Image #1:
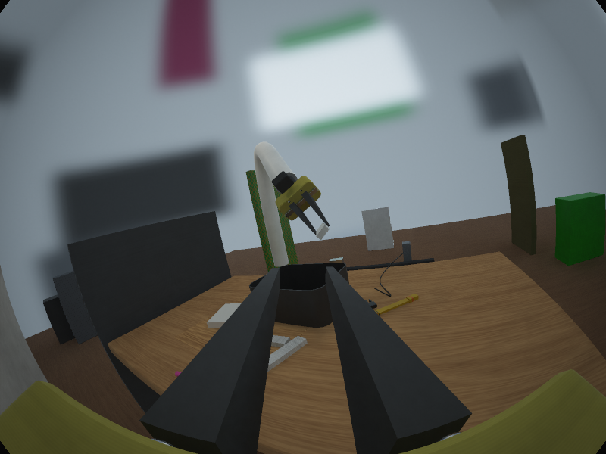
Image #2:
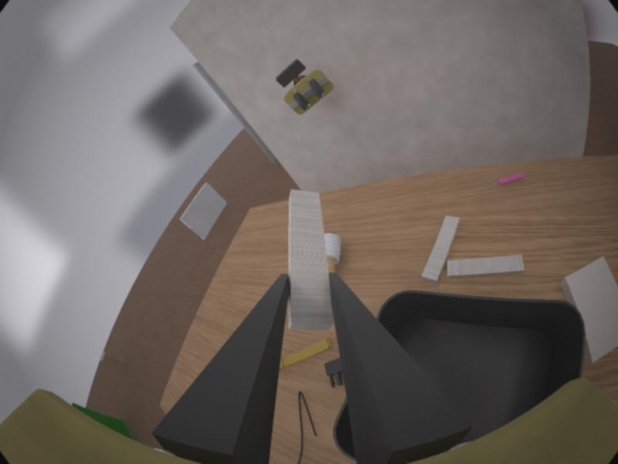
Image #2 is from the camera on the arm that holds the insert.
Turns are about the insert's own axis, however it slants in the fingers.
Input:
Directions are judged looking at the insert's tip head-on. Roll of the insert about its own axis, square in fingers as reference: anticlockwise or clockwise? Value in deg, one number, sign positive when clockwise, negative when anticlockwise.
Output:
-12
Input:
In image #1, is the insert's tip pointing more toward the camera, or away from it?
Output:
toward
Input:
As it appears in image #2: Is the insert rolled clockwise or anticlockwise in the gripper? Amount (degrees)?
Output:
12° clockwise
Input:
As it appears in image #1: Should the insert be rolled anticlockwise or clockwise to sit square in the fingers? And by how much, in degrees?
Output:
12° clockwise
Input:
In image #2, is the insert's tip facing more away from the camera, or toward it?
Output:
away
